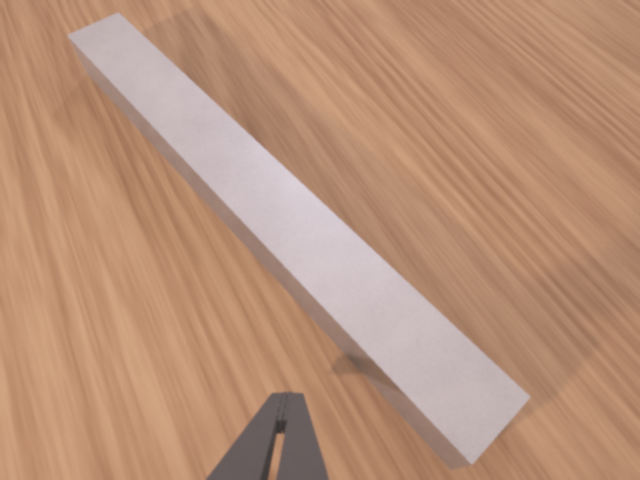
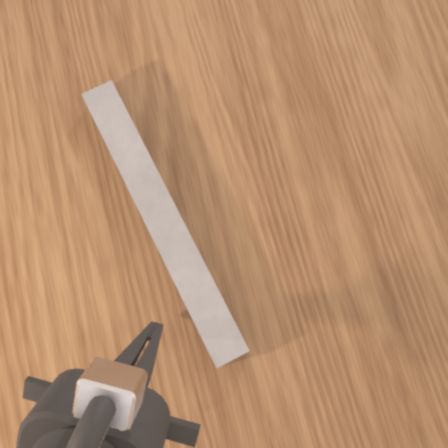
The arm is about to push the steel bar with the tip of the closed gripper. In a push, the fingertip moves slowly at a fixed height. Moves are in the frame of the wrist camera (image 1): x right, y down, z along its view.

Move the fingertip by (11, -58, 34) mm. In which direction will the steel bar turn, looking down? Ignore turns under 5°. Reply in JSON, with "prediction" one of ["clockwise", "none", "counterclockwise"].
{"prediction": "counterclockwise"}

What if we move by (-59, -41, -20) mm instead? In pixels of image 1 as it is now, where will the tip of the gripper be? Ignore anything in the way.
(86, 283)

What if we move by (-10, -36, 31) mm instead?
(269, 283)

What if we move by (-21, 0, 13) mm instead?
(234, 385)

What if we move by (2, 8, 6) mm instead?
(294, 414)

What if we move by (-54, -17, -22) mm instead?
(100, 365)
